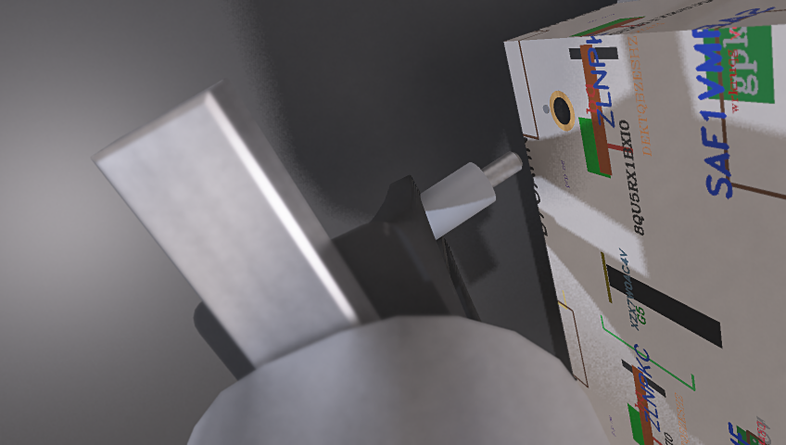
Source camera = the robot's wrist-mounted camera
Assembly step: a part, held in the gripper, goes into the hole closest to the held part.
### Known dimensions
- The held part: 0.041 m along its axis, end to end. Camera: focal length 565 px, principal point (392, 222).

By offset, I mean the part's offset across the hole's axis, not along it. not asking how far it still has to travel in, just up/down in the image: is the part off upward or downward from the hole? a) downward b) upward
a
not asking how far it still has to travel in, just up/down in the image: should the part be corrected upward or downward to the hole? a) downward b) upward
b
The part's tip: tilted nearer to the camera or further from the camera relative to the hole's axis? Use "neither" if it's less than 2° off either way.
Nearer
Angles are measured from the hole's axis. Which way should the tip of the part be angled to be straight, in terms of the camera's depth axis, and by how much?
Away from the camera, 3°
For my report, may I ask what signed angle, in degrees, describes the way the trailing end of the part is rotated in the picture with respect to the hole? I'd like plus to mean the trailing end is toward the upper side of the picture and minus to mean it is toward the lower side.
-11°
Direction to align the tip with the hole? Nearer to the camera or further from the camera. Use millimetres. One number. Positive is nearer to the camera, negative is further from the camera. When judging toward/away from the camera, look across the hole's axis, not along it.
20.6
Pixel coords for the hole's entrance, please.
(562, 111)
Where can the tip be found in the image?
(517, 158)
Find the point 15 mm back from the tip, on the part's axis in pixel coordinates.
(468, 190)
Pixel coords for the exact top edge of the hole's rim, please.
(557, 97)
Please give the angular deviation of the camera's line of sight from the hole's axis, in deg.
59°
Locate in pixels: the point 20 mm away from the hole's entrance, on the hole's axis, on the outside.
(479, 142)
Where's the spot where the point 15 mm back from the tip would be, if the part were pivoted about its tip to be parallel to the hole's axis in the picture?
(464, 179)
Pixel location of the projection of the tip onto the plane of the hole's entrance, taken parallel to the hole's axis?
(530, 153)
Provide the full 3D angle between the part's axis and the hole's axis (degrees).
12°
